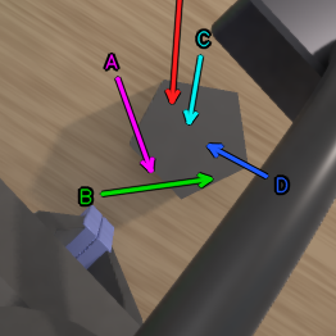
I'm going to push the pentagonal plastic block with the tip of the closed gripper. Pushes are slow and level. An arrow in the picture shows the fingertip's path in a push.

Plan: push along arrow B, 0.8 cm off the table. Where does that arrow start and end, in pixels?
From (102, 193) to (210, 179)

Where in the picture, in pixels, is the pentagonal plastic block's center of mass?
(189, 134)

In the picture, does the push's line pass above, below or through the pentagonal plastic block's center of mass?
Below it

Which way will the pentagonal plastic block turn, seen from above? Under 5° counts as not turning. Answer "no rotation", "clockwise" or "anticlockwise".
anticlockwise
